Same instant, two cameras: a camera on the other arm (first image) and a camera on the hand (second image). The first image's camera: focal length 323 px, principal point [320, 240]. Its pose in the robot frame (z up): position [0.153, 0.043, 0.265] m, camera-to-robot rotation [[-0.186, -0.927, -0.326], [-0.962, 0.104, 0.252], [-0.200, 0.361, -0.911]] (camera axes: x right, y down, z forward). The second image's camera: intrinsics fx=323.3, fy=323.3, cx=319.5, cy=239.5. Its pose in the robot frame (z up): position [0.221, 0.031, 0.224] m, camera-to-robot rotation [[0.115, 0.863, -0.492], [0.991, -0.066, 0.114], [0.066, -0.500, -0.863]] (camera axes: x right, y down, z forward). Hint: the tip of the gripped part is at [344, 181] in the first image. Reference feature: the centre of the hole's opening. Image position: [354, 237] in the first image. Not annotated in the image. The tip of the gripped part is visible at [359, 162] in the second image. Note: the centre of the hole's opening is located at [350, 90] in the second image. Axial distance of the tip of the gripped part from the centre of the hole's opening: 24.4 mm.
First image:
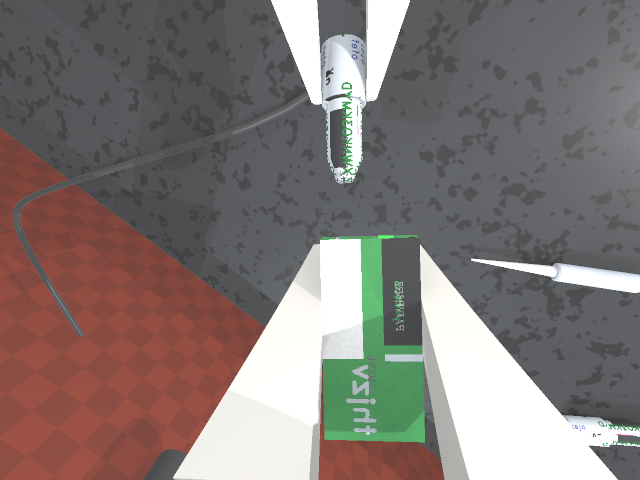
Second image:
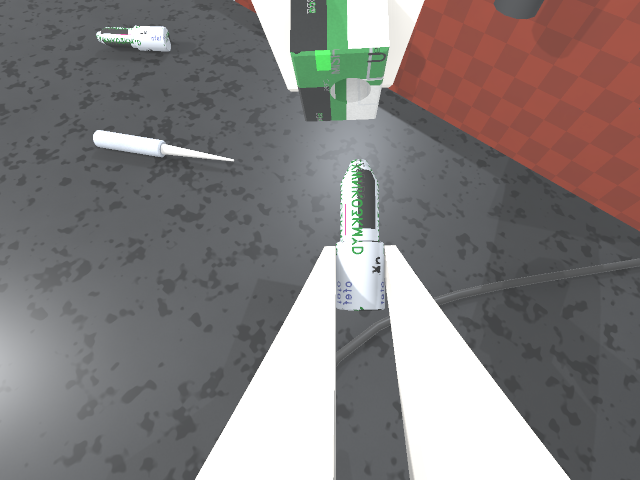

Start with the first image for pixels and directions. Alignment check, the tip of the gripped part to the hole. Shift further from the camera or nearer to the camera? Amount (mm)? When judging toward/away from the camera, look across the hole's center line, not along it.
12 mm nearer

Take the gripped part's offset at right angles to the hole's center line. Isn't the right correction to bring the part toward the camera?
Yes

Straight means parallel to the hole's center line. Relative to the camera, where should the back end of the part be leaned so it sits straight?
Toward the camera

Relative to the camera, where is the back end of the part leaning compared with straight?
Away from the camera

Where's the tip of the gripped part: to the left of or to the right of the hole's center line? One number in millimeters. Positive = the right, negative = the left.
-4
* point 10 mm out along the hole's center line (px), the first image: [354, 212]
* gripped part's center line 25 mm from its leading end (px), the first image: [344, 125]
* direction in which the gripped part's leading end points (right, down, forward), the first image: [0.01, 1.00, -0.04]
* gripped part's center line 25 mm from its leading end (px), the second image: [359, 221]
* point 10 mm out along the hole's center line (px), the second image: [351, 114]
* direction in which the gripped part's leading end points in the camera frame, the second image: [0.01, -0.99, 0.12]
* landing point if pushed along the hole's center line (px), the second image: [357, 107]
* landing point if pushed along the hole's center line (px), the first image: [346, 237]
